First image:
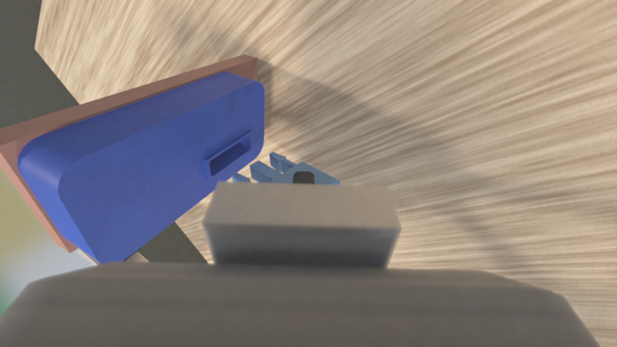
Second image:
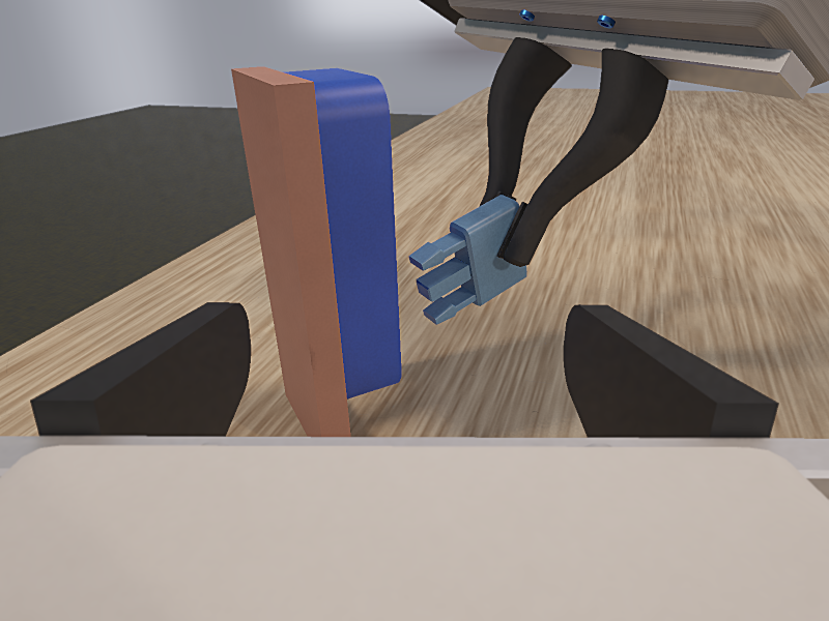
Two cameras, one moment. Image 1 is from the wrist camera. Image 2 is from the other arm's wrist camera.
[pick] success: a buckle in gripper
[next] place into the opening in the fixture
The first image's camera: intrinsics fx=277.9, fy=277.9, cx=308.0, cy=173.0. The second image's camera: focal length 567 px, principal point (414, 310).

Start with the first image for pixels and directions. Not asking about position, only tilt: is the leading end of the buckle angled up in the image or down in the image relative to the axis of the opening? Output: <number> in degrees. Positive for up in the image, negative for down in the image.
+6
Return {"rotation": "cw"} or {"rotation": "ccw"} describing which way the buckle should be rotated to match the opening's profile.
{"rotation": "cw"}
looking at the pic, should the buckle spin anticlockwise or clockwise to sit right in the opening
clockwise
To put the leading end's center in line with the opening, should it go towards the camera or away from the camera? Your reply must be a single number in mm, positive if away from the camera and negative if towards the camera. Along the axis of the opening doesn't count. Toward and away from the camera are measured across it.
-3.5
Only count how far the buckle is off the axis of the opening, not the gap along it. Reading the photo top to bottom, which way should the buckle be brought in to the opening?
Toward the top
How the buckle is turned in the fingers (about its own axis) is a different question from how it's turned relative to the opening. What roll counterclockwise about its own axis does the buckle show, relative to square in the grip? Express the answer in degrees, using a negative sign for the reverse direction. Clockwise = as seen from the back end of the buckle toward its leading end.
+1
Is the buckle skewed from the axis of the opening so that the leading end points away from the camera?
yes
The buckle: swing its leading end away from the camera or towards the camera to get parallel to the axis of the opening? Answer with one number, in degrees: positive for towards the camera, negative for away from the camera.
+14
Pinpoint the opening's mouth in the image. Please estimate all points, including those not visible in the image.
(232, 154)
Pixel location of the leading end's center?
(254, 168)
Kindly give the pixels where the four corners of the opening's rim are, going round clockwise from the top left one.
(208, 161), (250, 134), (250, 149), (211, 177)
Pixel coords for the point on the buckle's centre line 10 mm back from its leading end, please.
(267, 176)
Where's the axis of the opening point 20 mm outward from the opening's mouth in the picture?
(265, 169)
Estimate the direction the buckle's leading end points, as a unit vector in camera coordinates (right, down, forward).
[-0.74, -0.40, 0.54]
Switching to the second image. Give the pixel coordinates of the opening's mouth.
(383, 292)
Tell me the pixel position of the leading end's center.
(423, 291)
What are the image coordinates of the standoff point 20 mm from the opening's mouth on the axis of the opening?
(436, 279)
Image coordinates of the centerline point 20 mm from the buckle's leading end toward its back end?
(469, 263)
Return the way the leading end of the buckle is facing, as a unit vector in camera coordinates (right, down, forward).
[-0.81, 0.49, -0.33]
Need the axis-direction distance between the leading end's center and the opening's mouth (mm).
12.7
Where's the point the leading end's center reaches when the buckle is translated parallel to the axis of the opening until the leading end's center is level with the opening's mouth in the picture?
(388, 300)
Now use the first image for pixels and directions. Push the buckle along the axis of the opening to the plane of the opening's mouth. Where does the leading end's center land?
(234, 159)
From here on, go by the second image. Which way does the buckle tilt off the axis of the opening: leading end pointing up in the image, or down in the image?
down
